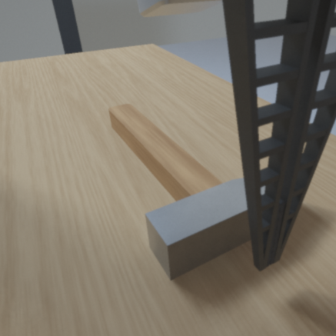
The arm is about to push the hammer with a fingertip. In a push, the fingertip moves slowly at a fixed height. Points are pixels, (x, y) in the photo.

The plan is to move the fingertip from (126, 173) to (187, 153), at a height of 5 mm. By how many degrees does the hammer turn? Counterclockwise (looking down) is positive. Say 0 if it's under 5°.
-27

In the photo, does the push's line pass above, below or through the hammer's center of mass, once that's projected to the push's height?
Above it

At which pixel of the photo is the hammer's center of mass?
(212, 208)

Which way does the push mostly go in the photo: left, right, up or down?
right
